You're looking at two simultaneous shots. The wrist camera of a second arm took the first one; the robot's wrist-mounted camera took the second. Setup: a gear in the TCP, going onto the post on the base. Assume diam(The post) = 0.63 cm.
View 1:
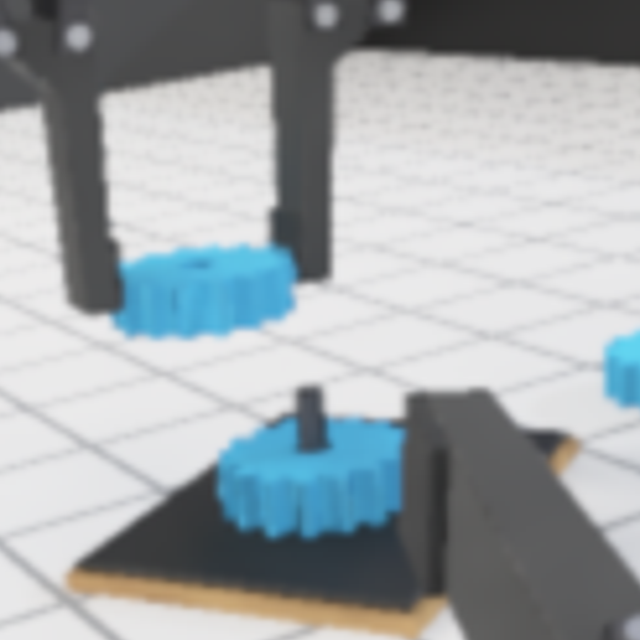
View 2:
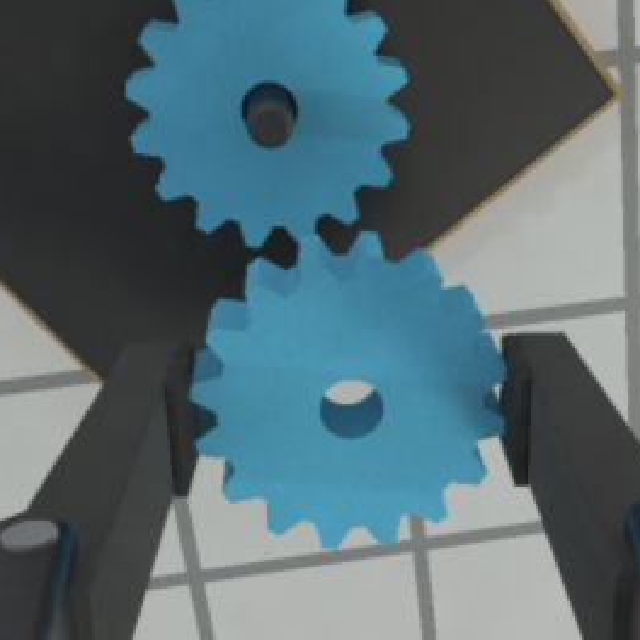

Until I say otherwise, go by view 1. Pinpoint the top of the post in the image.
[308, 387]
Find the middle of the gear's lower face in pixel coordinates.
[203, 315]
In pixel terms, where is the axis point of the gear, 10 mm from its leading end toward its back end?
[198, 271]
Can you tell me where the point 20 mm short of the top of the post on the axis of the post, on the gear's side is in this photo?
[299, 292]
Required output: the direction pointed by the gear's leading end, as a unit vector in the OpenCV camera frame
[0.10, 0.94, 0.34]
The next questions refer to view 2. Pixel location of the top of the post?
[270, 126]
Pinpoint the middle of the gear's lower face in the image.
[347, 376]
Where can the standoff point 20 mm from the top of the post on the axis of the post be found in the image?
[271, 156]
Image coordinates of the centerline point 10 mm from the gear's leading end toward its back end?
[350, 405]
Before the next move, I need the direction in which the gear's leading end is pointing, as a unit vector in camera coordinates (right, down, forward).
[-0.09, -0.38, 0.92]
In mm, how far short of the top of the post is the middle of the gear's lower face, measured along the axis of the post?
11 mm
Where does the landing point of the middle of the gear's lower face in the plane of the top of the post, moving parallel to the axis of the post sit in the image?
[342, 349]
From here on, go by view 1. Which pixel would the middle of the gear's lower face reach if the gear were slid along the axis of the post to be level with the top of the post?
[208, 361]
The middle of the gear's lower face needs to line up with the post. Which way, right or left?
Right
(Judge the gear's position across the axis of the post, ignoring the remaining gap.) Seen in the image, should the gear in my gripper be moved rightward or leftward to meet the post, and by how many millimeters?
Rightward, 20 mm
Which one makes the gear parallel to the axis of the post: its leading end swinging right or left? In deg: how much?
1 degree right
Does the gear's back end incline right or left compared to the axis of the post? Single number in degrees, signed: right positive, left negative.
1
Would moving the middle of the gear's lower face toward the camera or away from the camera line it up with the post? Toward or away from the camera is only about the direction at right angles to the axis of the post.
Toward
